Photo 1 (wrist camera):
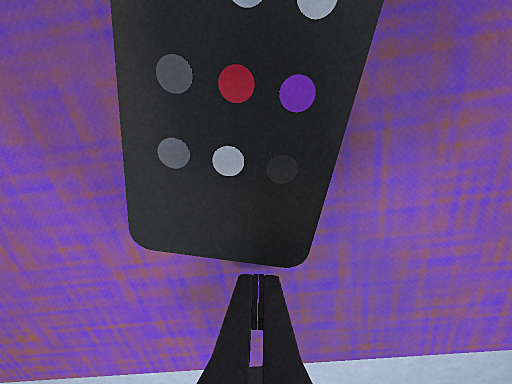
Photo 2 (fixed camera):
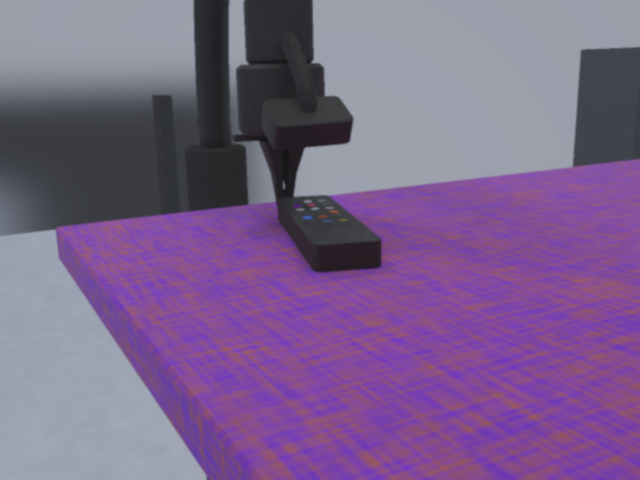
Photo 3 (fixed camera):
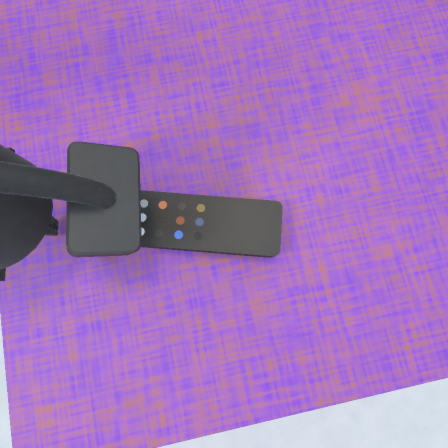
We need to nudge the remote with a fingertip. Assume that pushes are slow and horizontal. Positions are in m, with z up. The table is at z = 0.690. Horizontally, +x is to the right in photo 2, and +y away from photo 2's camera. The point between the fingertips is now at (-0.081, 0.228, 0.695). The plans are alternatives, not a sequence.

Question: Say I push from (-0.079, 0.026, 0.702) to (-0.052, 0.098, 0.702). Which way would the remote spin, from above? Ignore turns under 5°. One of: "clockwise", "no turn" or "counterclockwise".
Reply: counterclockwise

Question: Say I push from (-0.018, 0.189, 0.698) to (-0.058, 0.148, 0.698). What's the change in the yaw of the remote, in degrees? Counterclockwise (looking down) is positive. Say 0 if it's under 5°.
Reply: 22

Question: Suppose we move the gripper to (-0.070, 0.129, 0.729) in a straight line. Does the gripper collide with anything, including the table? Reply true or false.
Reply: true

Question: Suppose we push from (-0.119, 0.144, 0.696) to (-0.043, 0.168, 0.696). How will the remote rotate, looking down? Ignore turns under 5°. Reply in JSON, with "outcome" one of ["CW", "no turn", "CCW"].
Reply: {"outcome": "CW"}

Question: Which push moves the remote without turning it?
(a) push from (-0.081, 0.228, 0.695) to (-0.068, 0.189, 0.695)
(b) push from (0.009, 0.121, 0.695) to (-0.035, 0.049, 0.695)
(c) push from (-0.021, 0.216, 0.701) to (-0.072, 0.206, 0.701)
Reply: (a)

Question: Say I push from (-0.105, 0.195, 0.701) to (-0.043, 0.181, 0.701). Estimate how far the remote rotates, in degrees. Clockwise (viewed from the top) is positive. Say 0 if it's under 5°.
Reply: 24

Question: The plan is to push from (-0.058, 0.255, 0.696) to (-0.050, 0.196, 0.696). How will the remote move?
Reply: It slides along with almost no turn.

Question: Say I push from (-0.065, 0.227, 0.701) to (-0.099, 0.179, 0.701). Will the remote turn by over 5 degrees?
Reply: Yes.

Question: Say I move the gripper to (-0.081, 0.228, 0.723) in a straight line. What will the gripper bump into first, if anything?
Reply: Nothing

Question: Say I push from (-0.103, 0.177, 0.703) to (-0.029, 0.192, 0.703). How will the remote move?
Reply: It slides, and turns clockwise by about 30° (seen from above).

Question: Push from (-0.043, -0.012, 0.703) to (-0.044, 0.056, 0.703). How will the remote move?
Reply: It slides along with almost no turn.

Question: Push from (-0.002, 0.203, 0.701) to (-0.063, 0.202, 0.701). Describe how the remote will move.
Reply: It slides, and turns counterclockwise by about 15° (seen from above).

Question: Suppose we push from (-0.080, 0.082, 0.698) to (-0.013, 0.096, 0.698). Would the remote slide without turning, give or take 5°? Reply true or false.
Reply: false
